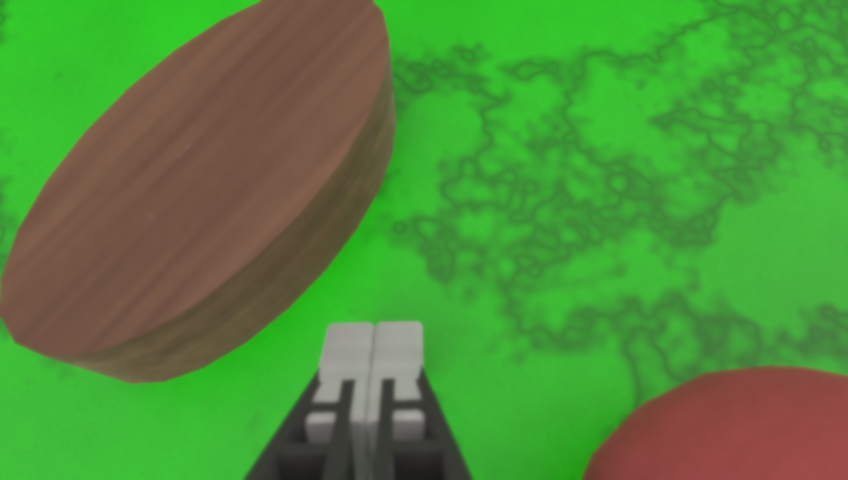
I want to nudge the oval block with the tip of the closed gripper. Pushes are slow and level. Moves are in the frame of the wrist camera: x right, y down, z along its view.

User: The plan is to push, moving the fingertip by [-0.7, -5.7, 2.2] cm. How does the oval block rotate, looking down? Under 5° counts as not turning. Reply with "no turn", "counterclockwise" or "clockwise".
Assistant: counterclockwise

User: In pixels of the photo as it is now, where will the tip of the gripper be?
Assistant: [357, 121]

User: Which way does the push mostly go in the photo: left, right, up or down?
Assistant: up

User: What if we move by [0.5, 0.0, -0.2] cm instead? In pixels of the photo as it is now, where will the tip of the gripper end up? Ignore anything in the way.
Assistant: [398, 357]
